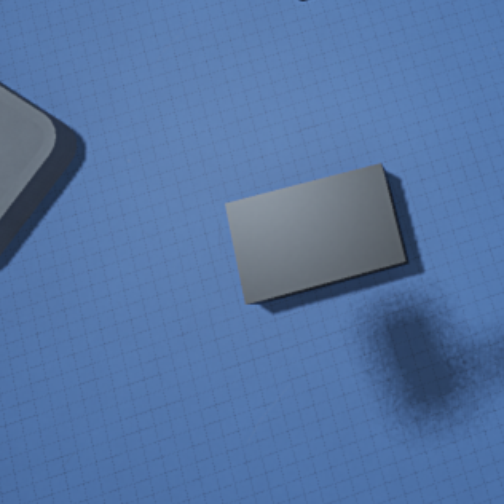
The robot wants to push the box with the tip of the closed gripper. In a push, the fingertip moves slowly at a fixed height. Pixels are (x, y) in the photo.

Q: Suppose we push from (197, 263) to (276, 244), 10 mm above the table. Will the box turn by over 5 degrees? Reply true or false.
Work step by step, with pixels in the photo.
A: In the photo, it goes mostly right.
The center of mass is at (319, 234).
The push's line passes through the center of mass.
Pushing right, through the center of mass, slides it with almost no turn.
Answer: false
